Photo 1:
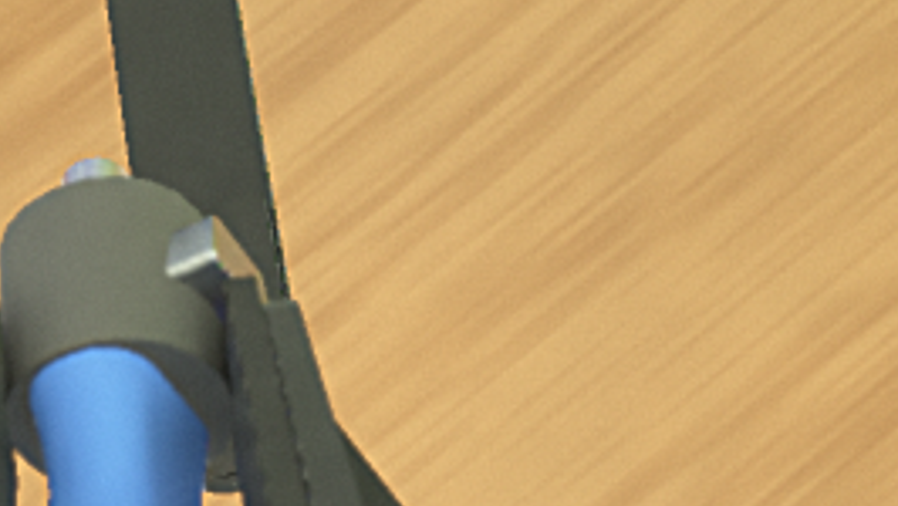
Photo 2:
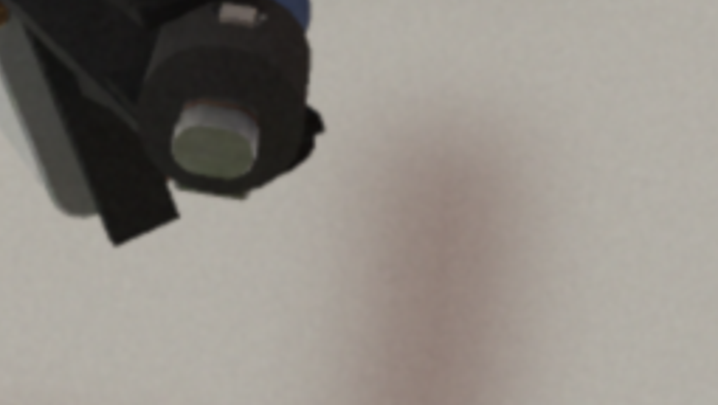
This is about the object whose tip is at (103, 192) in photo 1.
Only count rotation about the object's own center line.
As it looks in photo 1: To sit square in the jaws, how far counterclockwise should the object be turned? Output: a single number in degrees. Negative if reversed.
-26.3
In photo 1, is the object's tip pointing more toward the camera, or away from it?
Away
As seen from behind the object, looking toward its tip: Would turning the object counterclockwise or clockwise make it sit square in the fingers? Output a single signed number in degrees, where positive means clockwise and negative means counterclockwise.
26.3
